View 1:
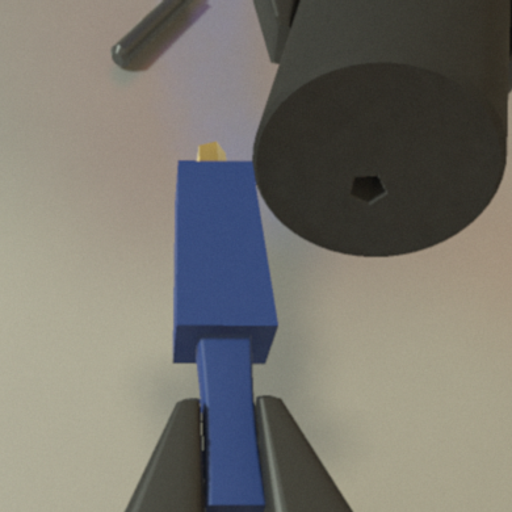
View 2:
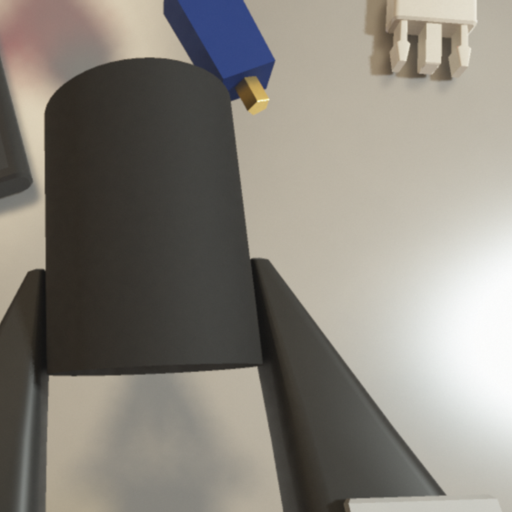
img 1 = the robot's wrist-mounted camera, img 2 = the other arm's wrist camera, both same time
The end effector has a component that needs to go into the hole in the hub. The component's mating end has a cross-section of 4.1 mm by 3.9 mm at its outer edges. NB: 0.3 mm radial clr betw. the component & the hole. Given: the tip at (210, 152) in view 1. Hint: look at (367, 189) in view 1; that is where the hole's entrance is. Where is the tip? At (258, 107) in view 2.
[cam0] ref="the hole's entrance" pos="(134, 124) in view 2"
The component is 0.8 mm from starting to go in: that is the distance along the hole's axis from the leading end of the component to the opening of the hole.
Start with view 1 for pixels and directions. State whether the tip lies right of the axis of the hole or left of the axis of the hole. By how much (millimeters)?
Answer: left, 22.4 mm
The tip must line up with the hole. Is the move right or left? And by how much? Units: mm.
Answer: right, 22.4 mm
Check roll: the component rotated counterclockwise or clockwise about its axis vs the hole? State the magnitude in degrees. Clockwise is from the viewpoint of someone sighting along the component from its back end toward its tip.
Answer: clockwise, 2°
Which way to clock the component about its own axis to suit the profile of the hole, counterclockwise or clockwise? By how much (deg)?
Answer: counterclockwise, 2°
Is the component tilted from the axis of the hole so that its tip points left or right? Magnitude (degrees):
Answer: left, 17°
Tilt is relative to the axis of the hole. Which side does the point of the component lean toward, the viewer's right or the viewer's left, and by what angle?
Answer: The viewer's left, 17°
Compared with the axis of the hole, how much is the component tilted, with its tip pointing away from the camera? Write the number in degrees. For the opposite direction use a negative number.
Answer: -5
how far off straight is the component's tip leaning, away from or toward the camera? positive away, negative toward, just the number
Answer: -5°
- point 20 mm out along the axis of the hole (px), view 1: (348, 294)
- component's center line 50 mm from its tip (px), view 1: (232, 490)
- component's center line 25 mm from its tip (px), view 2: (203, 10)
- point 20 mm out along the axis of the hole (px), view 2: (128, 33)
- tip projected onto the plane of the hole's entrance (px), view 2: (259, 111)
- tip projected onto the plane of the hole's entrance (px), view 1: (211, 148)
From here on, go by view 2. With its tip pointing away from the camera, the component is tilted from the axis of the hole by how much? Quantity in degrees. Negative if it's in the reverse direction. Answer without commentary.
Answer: -3
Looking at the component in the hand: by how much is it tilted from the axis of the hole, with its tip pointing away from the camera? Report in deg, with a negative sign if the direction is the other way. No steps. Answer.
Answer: -3
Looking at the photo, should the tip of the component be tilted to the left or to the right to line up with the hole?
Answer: To the left.
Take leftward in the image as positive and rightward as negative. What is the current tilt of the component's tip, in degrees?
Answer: -18°
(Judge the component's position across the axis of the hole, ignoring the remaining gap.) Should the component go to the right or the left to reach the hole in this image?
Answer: The left
